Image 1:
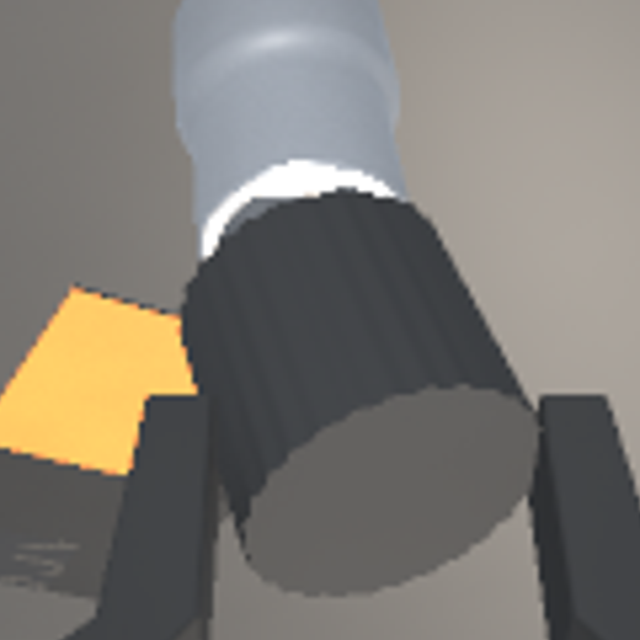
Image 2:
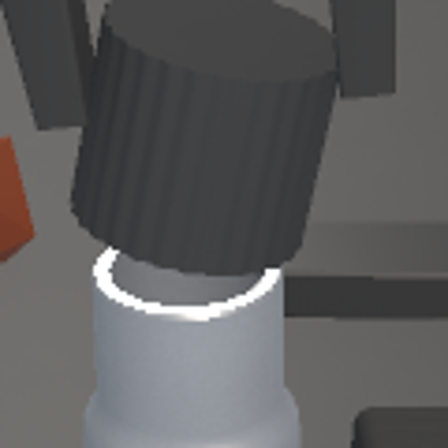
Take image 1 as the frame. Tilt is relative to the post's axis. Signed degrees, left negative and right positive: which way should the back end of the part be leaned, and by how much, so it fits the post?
-12°
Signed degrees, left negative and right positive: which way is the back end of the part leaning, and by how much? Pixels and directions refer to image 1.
+12°
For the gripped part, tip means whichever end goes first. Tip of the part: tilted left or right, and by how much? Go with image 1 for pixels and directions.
Left by 12°
